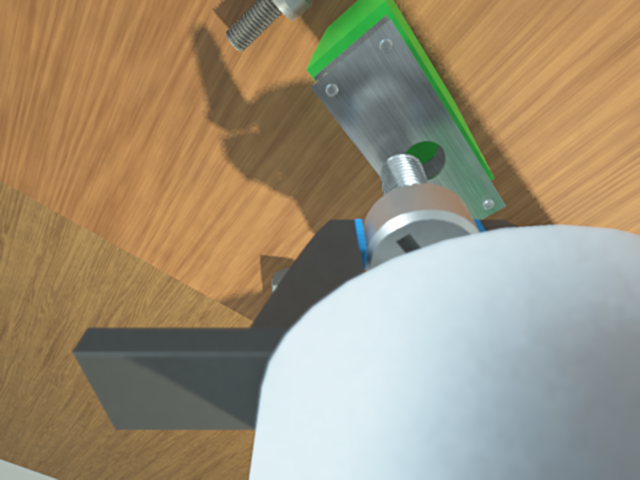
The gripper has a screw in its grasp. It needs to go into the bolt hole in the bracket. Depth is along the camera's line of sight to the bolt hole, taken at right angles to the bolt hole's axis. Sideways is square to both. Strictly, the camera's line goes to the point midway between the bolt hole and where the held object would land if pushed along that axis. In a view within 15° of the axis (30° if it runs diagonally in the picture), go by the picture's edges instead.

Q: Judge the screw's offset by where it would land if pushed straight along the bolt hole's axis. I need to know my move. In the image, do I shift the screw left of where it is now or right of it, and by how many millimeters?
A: Right of it, 9.3 mm
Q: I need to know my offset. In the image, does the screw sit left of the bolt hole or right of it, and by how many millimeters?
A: Left of it, 9.3 mm
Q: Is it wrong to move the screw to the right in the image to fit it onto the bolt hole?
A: No
